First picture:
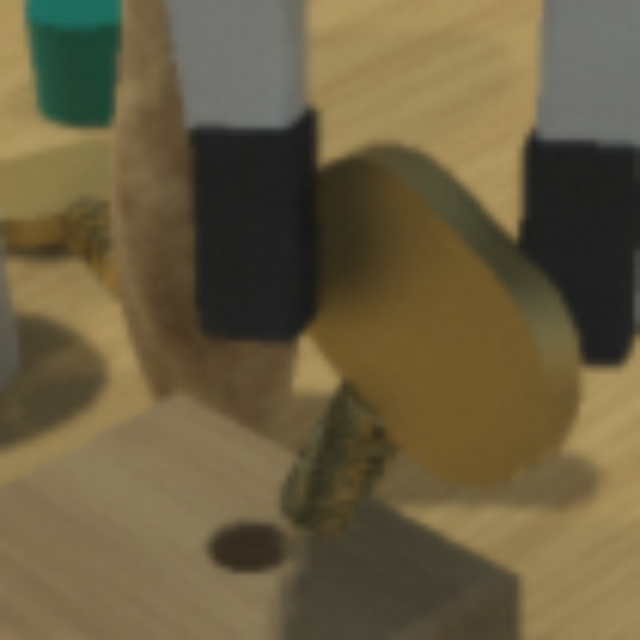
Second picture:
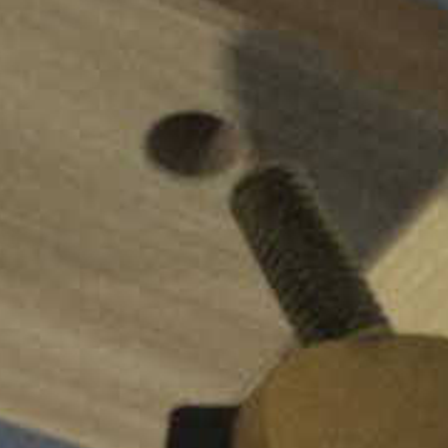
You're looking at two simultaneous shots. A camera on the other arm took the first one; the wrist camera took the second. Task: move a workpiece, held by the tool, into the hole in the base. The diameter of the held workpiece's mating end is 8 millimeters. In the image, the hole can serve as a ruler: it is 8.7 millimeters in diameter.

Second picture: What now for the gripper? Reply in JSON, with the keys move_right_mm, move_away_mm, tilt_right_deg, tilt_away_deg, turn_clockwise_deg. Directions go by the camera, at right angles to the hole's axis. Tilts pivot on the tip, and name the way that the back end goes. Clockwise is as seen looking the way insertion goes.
{"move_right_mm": -6.6, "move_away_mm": 1.2, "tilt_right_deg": -28, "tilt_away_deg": -9, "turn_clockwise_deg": 0}
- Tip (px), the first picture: [314, 509]
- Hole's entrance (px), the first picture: [252, 544]
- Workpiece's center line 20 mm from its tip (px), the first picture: [387, 385]
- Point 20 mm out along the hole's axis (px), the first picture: [236, 374]
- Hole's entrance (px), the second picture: [194, 148]
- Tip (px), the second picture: [265, 184]
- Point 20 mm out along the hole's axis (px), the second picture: [177, 317]
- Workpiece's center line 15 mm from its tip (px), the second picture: [336, 318]
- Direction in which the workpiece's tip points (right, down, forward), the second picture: [-0.44, -0.78, 0.45]
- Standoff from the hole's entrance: 4.9 mm
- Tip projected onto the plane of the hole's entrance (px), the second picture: [267, 145]
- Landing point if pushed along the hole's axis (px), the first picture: [317, 549]
